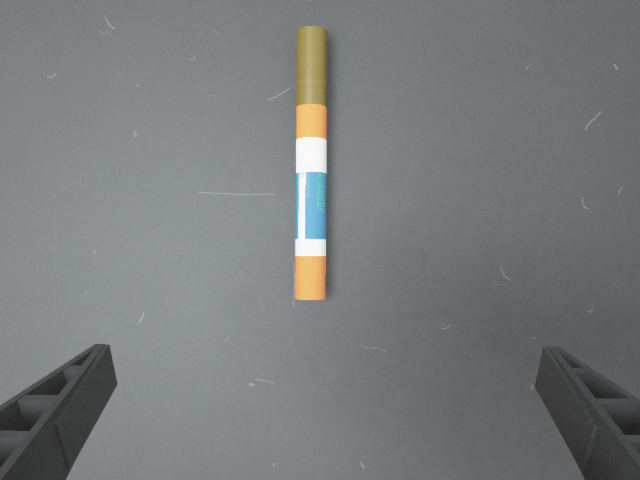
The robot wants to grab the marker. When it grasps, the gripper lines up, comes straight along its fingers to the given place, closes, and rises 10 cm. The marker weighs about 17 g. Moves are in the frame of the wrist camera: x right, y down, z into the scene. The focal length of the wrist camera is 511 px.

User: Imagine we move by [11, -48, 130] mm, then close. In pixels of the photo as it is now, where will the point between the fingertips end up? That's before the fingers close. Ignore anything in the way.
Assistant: [345, 208]

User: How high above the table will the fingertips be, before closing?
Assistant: 18 mm

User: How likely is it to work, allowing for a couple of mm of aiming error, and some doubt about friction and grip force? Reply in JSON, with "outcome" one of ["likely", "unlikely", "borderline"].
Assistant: {"outcome": "unlikely"}

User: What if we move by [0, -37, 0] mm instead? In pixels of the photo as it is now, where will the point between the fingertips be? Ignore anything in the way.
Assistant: [325, 218]

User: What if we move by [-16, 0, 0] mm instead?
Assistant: [263, 365]
